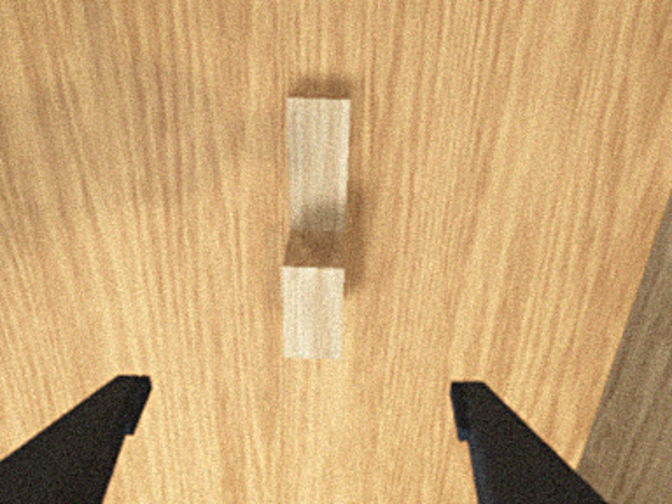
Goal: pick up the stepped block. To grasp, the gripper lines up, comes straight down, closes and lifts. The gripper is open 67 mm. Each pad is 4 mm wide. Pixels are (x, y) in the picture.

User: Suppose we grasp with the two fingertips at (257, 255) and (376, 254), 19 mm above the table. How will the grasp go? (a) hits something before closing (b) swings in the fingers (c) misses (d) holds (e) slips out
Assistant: d
